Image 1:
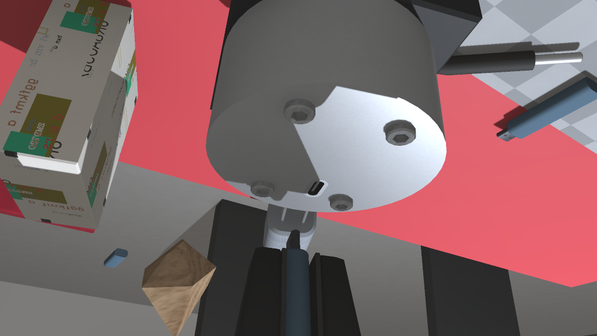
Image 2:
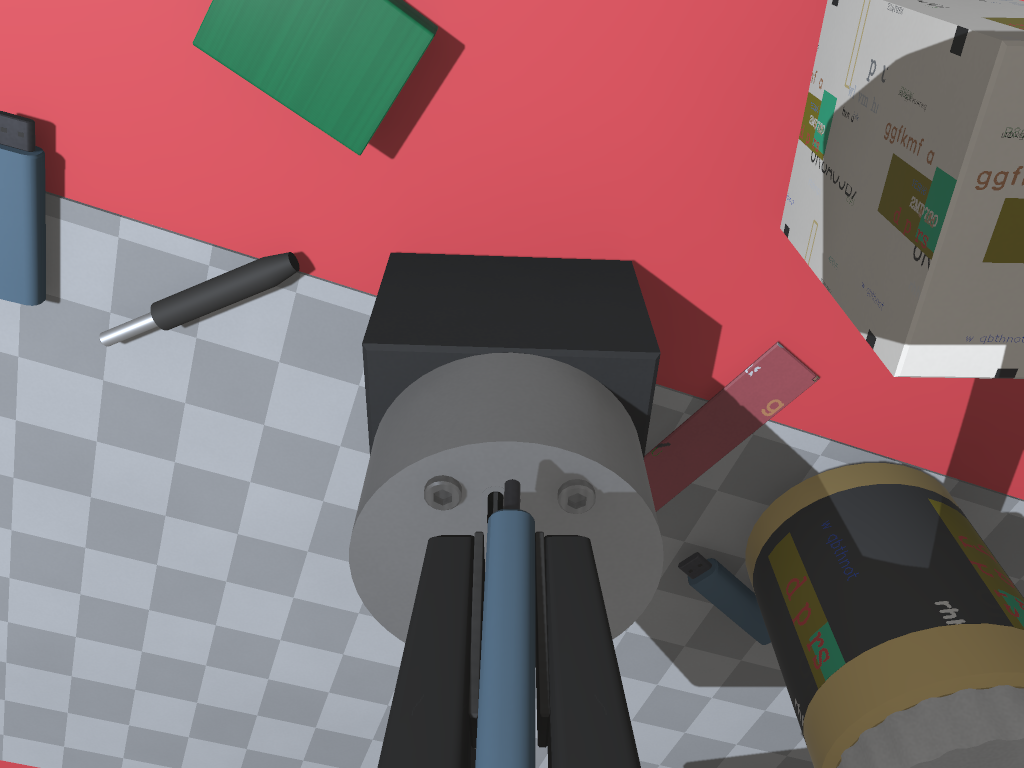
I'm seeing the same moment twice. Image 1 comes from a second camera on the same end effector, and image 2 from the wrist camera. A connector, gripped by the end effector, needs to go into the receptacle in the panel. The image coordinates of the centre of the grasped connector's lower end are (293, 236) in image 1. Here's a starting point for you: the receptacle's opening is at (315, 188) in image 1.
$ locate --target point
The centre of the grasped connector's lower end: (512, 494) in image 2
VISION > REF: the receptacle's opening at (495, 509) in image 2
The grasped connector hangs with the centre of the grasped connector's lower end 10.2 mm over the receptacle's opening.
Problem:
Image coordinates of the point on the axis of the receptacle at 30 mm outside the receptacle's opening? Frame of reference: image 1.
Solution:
(311, 296)
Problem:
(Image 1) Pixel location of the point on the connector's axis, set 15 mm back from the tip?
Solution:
(293, 284)
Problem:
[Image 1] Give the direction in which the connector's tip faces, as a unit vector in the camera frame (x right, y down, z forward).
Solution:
[-0.01, -0.75, 0.66]
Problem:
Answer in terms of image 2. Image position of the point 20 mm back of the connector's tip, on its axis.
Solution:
(509, 605)
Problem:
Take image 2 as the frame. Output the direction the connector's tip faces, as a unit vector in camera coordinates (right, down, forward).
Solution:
[0.02, -0.68, 0.73]
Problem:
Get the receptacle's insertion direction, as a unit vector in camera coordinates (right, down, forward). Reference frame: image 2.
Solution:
[0.00, -0.54, 0.84]
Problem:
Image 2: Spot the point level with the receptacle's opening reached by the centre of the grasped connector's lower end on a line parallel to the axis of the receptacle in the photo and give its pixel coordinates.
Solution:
(512, 455)
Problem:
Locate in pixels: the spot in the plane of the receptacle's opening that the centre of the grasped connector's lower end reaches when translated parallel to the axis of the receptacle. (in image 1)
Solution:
(295, 204)
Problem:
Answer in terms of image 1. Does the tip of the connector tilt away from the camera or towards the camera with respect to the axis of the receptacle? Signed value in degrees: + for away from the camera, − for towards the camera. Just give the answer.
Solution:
+10
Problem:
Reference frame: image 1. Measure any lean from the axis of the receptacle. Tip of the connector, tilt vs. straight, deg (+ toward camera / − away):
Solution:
-10°
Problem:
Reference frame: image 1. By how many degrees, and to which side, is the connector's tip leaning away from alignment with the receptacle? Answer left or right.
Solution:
4 degrees, left
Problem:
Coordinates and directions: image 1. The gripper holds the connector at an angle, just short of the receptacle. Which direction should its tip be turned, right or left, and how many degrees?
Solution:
Right, 4 degrees
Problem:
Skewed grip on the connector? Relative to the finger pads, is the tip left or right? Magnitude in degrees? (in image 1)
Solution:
1° left
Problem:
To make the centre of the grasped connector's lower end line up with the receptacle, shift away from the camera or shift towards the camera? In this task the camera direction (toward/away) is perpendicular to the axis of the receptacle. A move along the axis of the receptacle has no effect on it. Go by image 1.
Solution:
towards
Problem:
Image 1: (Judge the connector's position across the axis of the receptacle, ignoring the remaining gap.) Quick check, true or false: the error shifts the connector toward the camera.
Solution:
False
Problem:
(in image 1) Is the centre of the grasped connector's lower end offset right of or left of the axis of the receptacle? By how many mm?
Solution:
6 mm left
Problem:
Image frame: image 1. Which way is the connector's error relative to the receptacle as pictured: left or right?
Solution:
Left
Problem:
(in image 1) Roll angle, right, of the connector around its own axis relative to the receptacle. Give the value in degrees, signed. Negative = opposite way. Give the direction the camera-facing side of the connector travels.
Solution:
-2
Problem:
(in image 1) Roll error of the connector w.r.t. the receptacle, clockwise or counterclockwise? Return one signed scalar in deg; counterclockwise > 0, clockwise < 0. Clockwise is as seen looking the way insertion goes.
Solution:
+2
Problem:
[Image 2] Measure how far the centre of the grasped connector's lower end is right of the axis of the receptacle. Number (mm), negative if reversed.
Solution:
+3
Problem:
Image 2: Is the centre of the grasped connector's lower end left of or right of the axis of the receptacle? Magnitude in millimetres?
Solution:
3 mm right
